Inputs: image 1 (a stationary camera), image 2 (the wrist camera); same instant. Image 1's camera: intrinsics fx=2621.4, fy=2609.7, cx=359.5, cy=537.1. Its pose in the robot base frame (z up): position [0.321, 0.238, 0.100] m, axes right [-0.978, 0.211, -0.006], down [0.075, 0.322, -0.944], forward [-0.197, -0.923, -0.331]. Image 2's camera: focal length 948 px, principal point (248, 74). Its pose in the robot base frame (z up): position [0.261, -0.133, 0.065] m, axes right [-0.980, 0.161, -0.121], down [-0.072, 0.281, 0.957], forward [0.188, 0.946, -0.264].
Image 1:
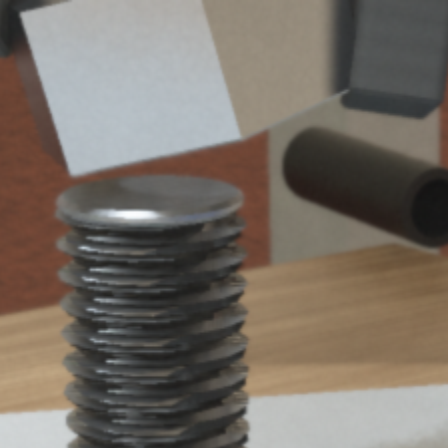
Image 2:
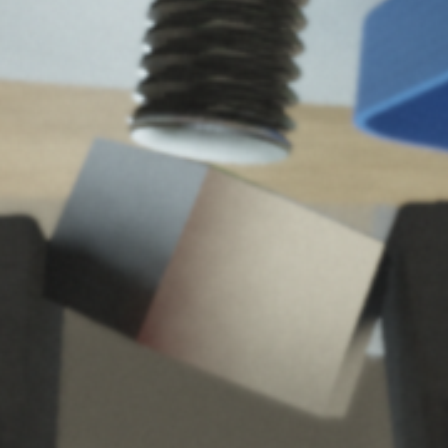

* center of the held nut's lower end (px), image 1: (203, 118)
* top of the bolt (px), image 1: (150, 192)
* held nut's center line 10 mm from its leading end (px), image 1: (176, 25)
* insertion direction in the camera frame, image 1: [0.01, 0.94, 0.33]
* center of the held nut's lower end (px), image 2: (251, 204)
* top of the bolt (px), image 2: (209, 146)
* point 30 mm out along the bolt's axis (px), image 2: (173, 418)
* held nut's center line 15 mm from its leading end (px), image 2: (198, 337)
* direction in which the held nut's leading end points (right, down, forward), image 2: [0.37, -0.90, 0.24]
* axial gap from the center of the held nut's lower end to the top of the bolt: 6.8 mm
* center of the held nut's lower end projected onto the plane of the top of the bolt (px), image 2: (258, 143)
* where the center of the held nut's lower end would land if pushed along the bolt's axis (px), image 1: (205, 182)
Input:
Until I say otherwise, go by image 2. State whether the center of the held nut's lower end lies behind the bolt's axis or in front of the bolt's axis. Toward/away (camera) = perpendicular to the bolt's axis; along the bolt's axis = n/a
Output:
in front
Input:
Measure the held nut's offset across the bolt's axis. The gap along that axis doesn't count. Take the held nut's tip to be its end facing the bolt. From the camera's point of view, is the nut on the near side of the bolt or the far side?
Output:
The near side.
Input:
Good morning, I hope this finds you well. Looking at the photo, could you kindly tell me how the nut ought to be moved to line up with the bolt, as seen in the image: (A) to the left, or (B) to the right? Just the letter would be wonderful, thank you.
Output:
A
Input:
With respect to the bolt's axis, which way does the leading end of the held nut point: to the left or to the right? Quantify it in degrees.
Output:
right, 14.7°
